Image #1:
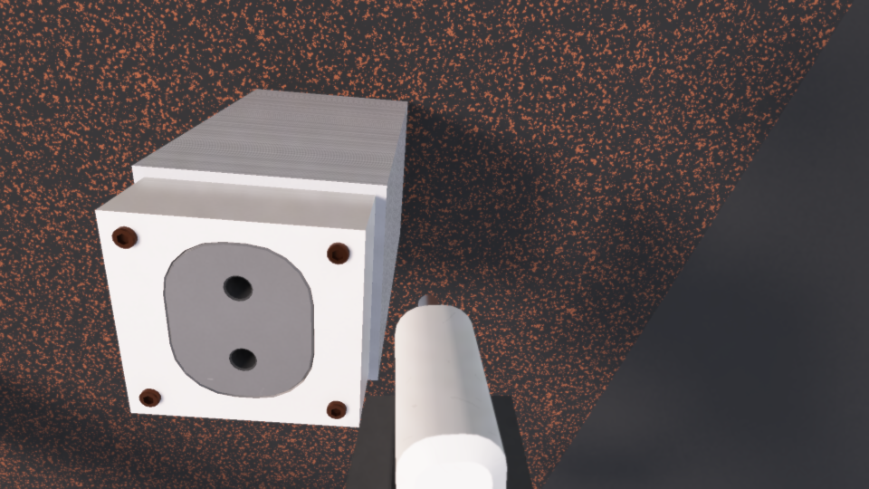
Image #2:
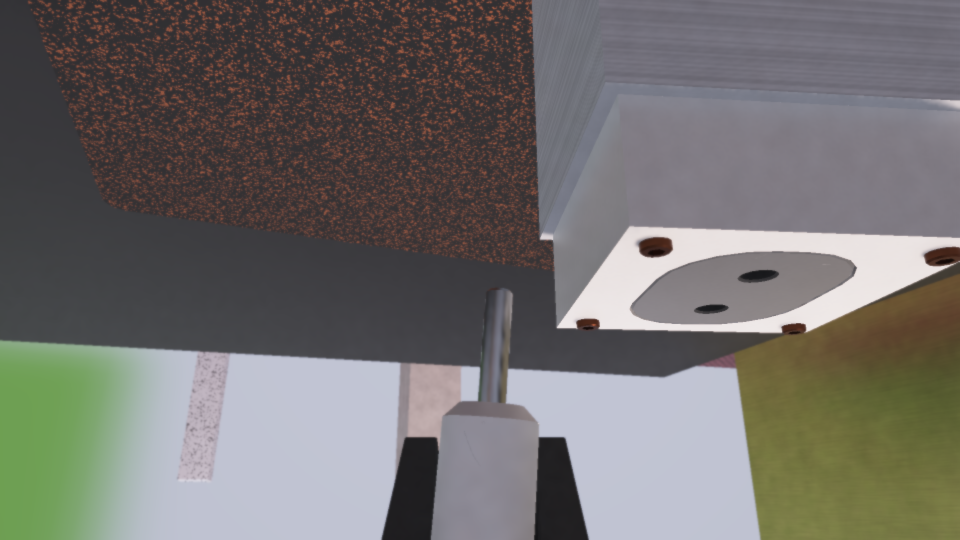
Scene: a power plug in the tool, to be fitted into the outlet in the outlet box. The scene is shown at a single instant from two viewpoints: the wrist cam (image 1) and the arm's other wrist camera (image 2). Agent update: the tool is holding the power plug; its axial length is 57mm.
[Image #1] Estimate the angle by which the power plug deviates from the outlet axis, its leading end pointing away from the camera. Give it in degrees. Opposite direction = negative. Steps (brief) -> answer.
Leading end at (428, 340)
30 mm back along its center line: (438, 431)
If it were straight, that would be at (425, 438)
The difference has a component of 9.5 px towards the camera
At about 4.52 px/mm, that's 9.5 / 4.52 = 2.1 mm
Its rear end leans asin(2.1 / 30) = 4° that way, so its leading end points away from the camera
Answer: 4
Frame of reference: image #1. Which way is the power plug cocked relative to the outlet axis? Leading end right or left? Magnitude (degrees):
3° left
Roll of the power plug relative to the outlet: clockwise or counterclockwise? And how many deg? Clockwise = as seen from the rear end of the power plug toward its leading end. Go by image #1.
5° counterclockwise
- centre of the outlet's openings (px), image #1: (240, 325)
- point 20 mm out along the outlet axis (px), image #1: (208, 381)
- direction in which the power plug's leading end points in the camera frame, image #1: [-0.07, -0.37, 0.93]
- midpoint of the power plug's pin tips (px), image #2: (498, 305)
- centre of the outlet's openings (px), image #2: (732, 294)
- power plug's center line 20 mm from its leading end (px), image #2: (490, 421)
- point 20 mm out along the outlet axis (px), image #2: (749, 406)
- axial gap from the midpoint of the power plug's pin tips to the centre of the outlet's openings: 2.8 mm
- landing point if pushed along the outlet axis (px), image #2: (498, 290)
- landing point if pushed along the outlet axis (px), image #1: (428, 333)
